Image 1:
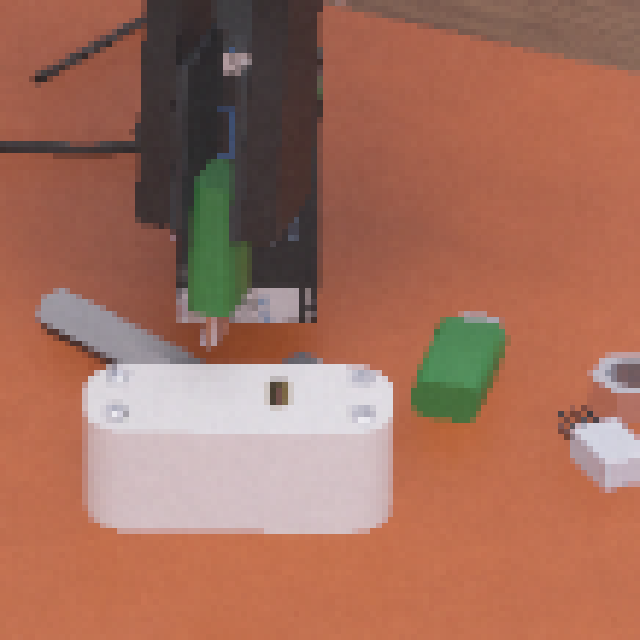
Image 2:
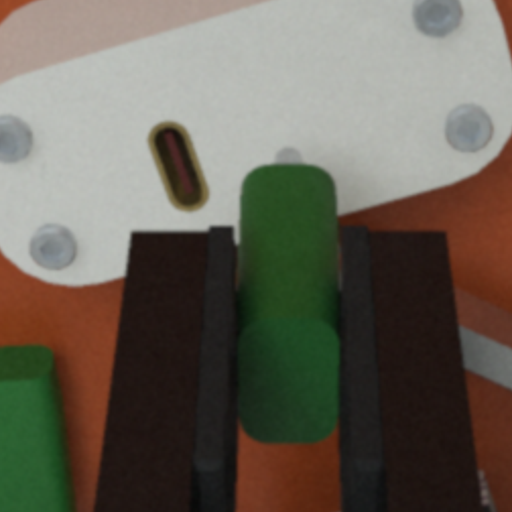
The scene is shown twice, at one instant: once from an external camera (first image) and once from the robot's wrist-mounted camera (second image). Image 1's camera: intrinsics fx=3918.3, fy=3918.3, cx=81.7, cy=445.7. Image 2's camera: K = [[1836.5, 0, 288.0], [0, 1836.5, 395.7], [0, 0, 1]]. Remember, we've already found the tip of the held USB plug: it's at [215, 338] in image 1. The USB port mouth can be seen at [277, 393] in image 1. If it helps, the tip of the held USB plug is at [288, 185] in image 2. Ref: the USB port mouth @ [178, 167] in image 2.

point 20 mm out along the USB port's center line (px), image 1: [279, 292]
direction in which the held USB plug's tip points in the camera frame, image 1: [-0.03, 0.88, 0.48]
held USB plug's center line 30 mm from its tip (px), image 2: [288, 377]
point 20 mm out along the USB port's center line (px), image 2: [173, 265]
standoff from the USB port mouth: 10.9 mm
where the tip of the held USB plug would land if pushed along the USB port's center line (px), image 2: [285, 136]
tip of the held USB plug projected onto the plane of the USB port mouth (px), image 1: [215, 392]

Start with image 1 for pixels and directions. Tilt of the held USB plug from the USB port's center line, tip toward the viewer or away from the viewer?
toward

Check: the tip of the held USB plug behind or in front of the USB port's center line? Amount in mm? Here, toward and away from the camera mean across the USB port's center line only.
behind, 0.1 mm

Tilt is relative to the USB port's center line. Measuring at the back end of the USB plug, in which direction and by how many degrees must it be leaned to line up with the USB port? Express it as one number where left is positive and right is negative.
+3°

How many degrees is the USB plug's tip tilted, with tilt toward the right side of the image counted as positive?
-3°

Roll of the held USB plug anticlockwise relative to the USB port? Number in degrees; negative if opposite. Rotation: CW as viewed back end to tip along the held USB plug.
-17

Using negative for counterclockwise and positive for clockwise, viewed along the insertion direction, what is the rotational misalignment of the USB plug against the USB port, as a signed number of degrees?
+17°

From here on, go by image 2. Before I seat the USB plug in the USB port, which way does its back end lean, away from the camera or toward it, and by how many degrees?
Away from the camera, by 4 degrees.
